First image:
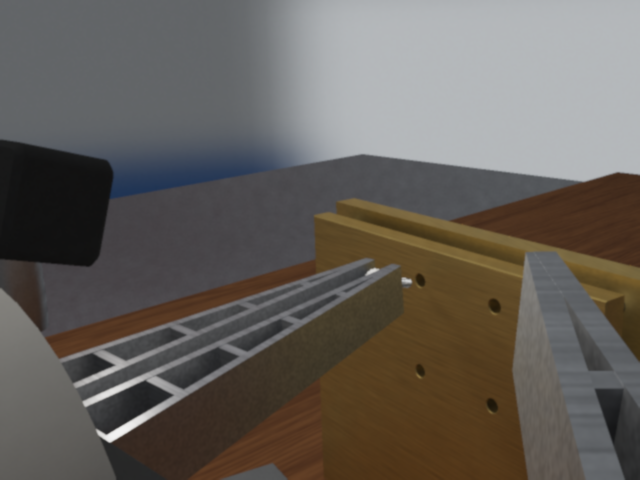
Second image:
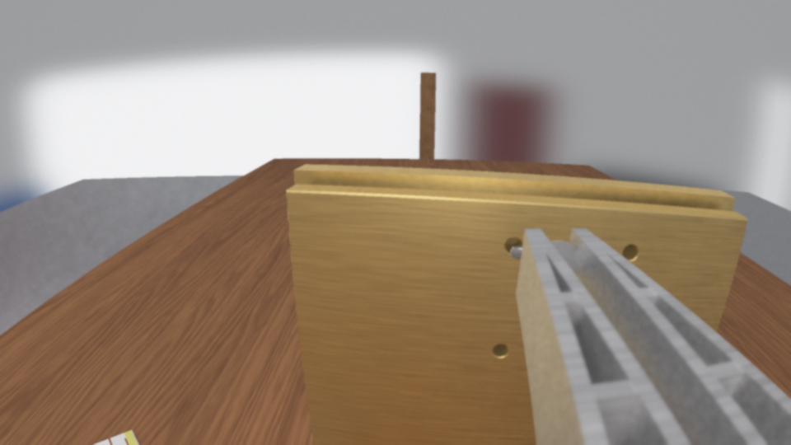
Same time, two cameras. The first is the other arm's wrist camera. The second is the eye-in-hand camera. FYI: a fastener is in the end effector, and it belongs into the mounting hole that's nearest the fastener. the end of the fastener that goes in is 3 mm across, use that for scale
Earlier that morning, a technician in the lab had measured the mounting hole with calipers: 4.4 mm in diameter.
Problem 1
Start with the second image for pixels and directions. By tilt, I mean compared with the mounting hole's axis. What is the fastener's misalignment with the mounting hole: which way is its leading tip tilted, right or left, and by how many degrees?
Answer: Left, 24 degrees

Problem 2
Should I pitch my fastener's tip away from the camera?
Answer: No.
